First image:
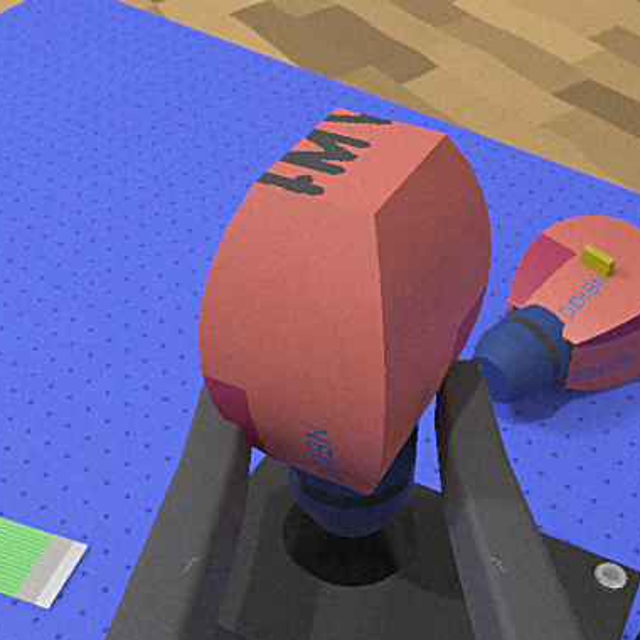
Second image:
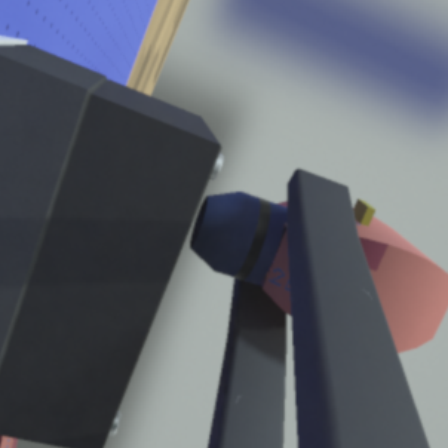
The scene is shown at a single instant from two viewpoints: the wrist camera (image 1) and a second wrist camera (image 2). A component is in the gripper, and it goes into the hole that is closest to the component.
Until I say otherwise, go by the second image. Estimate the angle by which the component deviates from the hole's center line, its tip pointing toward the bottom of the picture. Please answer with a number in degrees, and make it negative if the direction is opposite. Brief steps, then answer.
Tip at (198, 221)
50 mm back along its center line: (358, 273)
If it were straight, that would be at (354, 275)
The difference has a component of 3.1 px toward the top of the picture
At about 3.33 px/mm, that's 3.1 / 3.33 = 0.9 mm
Its tail end leans asin(0.9 / 50) = 1° that way, so its tip points toward the bottom of the picture
Answer: 1

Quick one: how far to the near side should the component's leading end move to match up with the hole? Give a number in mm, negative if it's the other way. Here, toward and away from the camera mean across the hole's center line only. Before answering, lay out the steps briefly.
The second image: tip at (198, 221), hole at (174, 216)
The first image: tip at (351, 506), hole at (350, 532)
Let g be the gap along the axis, d the offset away from the second image's camera, and s the offset downward in the second image
s ≈ -0.7 mm
In the second image it looks 6.5 mm out along the axis: 0.99 g - 0.13 d = 6.5
In the first image it looks 5.1 mm out along the axis: 0.64 g + 0.6 d - 0.48 s = 5.1
Solving: g = 6.7 mm, d = 0.8 mm
Answer: 0.8

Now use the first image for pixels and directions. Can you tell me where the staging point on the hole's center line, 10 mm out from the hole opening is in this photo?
(352, 498)

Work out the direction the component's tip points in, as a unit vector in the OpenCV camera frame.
[0.00, 0.72, 0.69]

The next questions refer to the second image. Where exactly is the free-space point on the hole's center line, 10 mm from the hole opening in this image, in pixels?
(209, 228)

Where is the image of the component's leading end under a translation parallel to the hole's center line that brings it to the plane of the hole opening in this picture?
(175, 213)

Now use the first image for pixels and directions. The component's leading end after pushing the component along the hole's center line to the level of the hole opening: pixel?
(349, 528)
